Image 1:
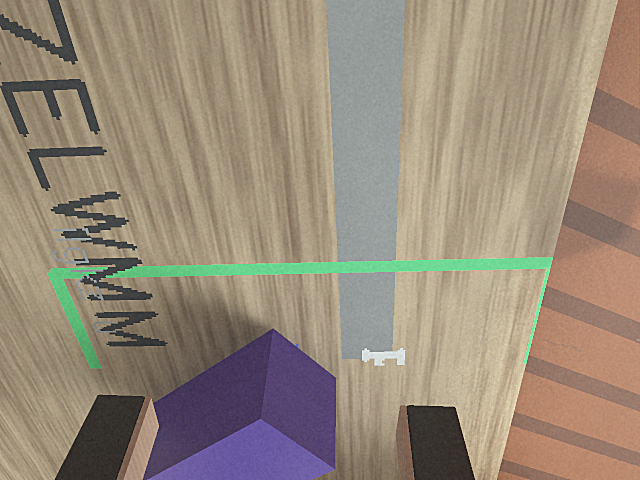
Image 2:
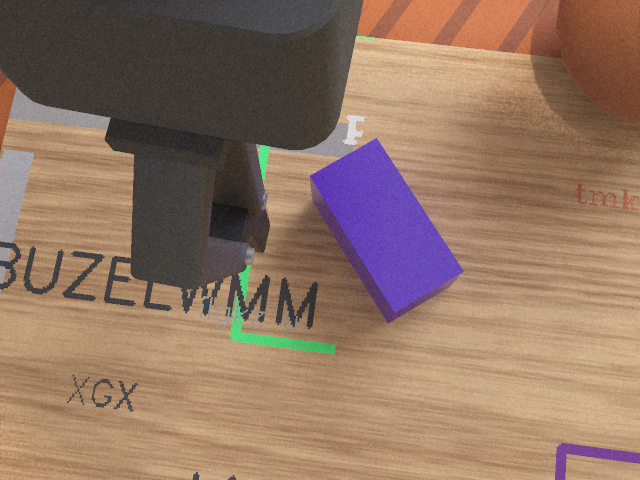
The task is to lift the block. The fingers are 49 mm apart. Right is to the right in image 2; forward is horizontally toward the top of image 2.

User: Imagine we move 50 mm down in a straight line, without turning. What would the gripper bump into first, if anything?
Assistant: The table
